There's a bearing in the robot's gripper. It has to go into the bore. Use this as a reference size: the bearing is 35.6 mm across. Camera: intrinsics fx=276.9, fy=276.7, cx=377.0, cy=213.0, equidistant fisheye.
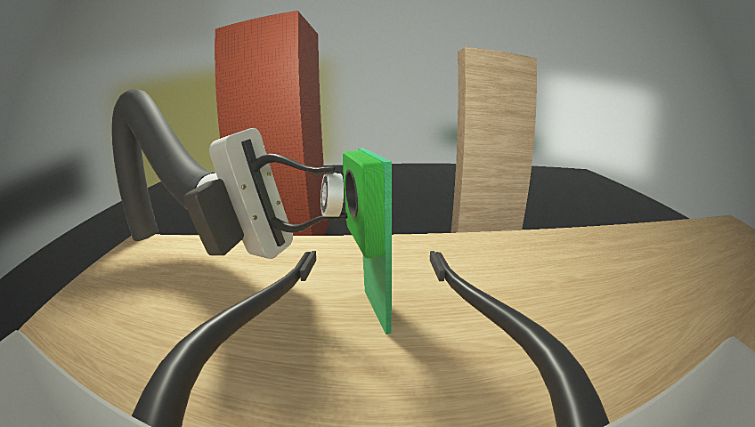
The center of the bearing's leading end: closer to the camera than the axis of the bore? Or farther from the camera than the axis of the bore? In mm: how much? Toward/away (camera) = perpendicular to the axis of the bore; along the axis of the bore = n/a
Can't tell exactly from this view: somewhere between 12.0 mm closer and 5.0 mm farther. A closer look or another angle would help.
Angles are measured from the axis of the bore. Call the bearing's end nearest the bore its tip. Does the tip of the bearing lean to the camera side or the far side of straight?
It leans to the far side, by 4°.
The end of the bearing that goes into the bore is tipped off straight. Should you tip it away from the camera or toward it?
toward
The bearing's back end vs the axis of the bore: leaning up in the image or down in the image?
Up
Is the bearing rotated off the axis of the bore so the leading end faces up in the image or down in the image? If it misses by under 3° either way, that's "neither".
Down
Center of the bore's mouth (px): (350,193)
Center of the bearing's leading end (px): (338,195)
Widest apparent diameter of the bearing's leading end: 43 px
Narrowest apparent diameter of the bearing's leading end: 10 px
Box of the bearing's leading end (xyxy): [334, 173, 343, 216]
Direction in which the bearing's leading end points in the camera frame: [0.93, 0.03, 0.36]
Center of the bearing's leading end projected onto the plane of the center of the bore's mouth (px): (350,193)
